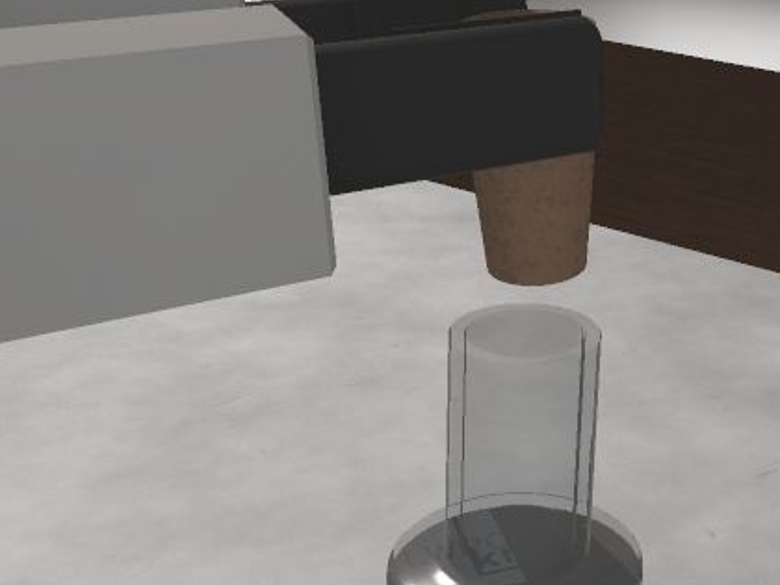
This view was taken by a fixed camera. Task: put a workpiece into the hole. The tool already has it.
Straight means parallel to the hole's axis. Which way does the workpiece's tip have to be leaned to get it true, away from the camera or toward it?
Toward

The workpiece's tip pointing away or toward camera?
away

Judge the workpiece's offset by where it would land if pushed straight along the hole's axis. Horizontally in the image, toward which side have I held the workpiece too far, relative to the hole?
The right.

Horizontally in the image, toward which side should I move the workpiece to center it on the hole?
The left.

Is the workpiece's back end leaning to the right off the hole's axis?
No

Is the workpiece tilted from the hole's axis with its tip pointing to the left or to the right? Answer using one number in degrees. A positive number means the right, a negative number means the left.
4

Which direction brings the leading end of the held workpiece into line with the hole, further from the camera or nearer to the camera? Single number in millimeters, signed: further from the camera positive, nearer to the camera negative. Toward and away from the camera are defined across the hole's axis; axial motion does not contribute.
3.9

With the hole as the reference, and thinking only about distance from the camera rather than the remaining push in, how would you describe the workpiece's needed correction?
Further from the camera

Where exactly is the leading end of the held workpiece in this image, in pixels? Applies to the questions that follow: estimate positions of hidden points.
(537, 264)

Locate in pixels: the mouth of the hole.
(525, 332)

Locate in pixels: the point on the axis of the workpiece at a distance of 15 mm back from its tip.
(533, 183)

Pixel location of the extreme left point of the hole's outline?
(464, 331)

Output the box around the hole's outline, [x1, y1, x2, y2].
[465, 309, 585, 357]

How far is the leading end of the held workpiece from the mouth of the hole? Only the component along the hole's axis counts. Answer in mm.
14.4 mm

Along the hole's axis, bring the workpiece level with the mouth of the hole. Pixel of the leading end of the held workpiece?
(534, 341)
